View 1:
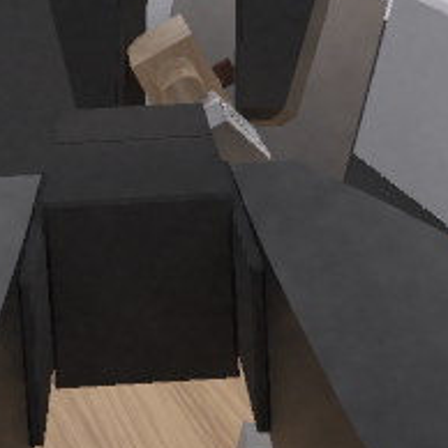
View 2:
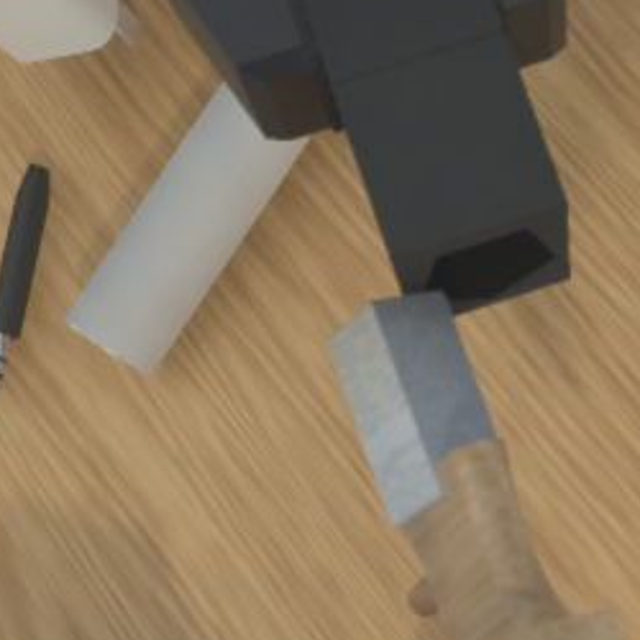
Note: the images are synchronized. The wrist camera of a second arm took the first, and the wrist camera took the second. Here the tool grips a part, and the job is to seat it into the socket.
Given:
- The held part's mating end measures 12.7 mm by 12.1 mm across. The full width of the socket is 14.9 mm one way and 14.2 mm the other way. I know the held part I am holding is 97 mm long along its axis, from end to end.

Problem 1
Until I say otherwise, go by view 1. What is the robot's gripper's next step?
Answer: Turn the part 26.4° anticlockwise, as seen from its tail end. Move the part 10.9 mm to the left. Then slide it straight in.
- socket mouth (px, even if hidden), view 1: (135, 177)
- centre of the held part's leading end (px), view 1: (220, 168)
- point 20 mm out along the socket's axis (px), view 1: (133, 142)
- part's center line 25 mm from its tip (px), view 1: (204, 129)
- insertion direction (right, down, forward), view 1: [0.03, 0.15, -0.99]
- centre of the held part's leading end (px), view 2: (389, 320)
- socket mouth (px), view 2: (486, 269)
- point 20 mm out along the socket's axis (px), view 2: (551, 449)
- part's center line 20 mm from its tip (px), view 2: (456, 503)
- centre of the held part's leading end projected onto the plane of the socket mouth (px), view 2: (383, 302)
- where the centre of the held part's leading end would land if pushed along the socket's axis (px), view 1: (221, 172)
